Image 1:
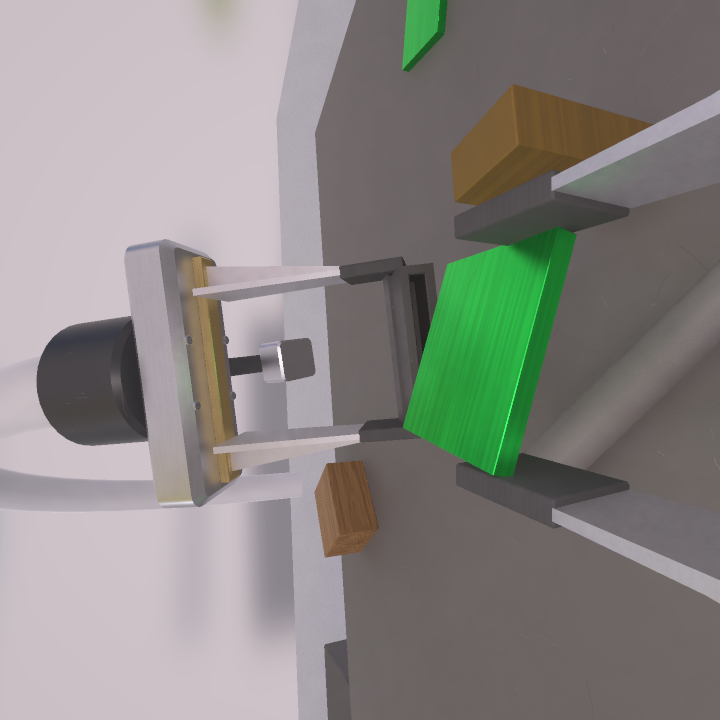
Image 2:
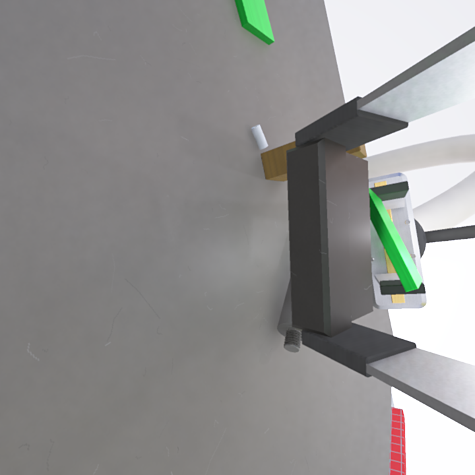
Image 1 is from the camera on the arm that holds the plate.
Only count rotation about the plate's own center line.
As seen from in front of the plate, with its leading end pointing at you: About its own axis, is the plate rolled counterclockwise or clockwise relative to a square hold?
Counterclockwise
